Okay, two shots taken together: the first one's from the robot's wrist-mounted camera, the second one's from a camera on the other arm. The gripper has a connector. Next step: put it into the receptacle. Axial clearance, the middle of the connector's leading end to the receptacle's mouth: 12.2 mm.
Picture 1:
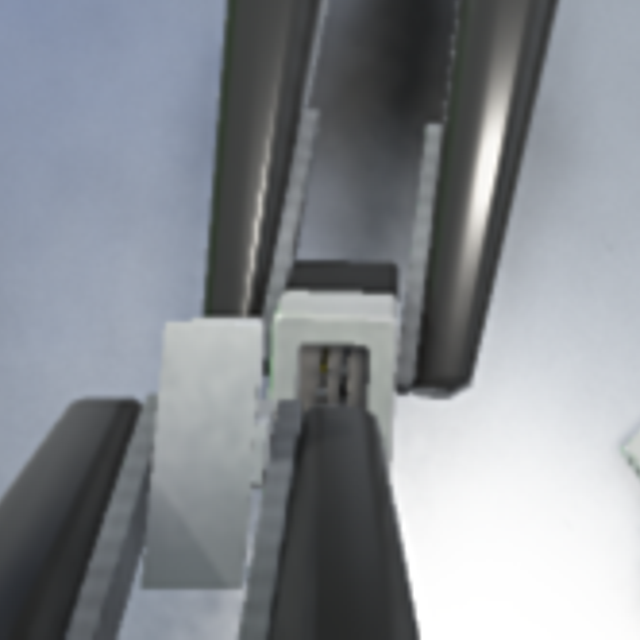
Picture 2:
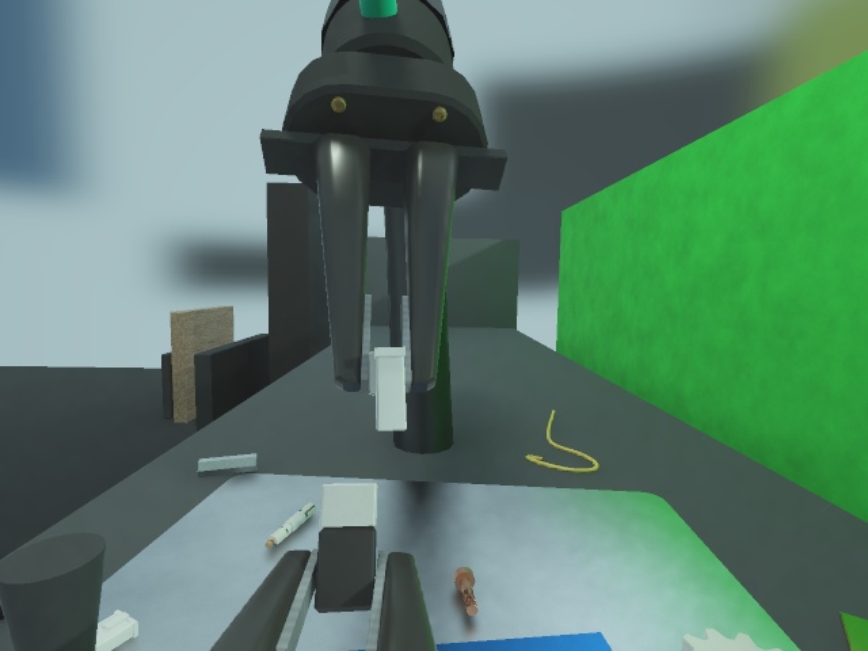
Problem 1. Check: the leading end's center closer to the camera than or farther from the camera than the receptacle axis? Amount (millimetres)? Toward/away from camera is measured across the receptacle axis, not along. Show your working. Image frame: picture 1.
Picture 1: leading end at [220, 415], receptacle at [329, 432]
Picture 2: leading end at [390, 430], receptacle at [351, 485]
Let g be the gap along the axis, d the offset away from picture 1's camera, and s the offset to the right in picture 1
s ≈ -9.7 mm
In picture 1 it looks 0.0 mm out along the axis: 0.31 g + 0.94 d + 0.11 s = 0.0
In picture 2 it looks 12.4 mm out along the axis: 1.0 g - 0.05 d - 0.01 s = 12.4
Solving: g = 12.2 mm, d = -2.9 mm
So: closer, 2.9 mm
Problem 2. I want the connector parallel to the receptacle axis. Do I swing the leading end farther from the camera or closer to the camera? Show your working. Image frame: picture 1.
Leading end at [220, 415]
10 mm back along its center line: [211, 434]
If it were straight, that would be at [202, 460]
The difference has a component of 26.7 px closer to the camera
At about 14.25 px/mm, that's 26.7 / 14.25 = 1.9 mm
Its back end leans asin(1.9 / 10) = 11° that way, so its leading end points farther from the camera
So: closer
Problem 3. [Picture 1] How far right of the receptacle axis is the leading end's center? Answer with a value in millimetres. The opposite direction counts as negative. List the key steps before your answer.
Leading end at [220, 415], receptacle at [329, 432]
Gap along the axis ≈ 12.2 mm
Pushed straight in, it lands at [238, 371]
Its miss has a component of 104.4 px left
Scale that way ≈ 10.74 px/mm
Offset = 104.4 / 10.74 = 9.7 mm
So: -9.7
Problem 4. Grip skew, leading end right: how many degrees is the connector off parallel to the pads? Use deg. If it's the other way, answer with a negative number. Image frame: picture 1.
-3
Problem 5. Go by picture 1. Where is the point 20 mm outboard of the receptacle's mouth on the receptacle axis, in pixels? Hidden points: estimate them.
[315, 523]
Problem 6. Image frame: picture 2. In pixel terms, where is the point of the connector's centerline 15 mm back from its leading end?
[388, 367]
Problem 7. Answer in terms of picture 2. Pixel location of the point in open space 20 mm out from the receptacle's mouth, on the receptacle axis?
[354, 401]
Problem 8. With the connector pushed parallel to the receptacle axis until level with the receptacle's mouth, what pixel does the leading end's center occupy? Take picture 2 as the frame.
[389, 484]
